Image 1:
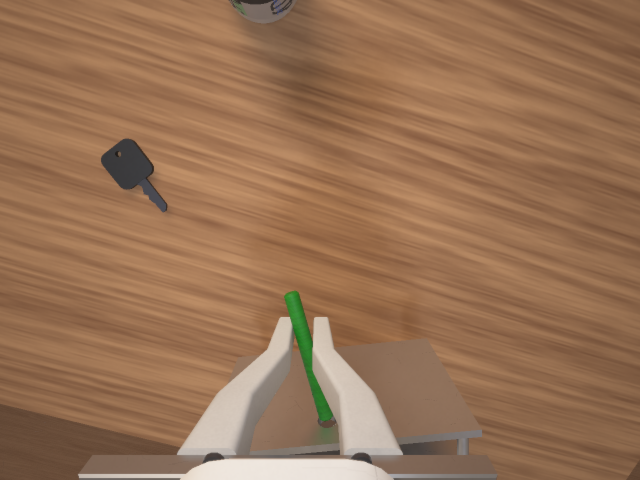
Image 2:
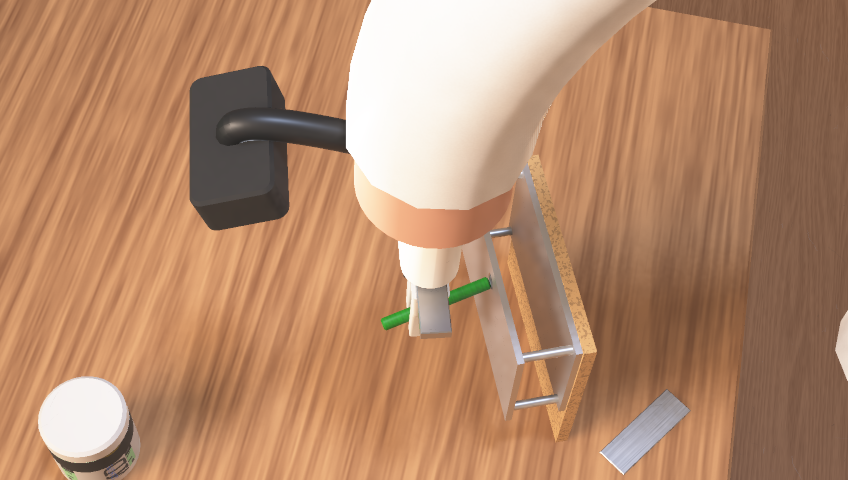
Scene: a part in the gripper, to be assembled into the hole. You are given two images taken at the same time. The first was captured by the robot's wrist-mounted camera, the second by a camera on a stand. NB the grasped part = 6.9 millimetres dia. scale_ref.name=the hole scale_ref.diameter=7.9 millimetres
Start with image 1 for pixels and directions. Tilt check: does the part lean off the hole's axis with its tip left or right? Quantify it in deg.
9 degrees right
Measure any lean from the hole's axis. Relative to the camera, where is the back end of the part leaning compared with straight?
Away from the camera
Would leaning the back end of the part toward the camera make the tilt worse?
No
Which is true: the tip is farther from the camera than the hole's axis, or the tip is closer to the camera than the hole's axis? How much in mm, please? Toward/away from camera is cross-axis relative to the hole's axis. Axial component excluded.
1 mm farther
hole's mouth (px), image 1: (327, 420)
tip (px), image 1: (326, 417)
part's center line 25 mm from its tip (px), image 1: (312, 366)
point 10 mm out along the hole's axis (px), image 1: (325, 401)
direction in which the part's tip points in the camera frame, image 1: [0.27, 0.96, 0.07]
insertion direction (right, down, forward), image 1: [0.11, 0.96, 0.24]
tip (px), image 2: (489, 282)
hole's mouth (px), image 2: (490, 281)
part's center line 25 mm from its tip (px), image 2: (445, 300)
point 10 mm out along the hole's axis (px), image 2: (471, 284)
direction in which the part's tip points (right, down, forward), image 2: [0.93, -0.37, 0.07]
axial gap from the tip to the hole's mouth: 1 mm
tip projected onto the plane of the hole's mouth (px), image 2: (490, 282)
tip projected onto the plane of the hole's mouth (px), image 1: (326, 418)
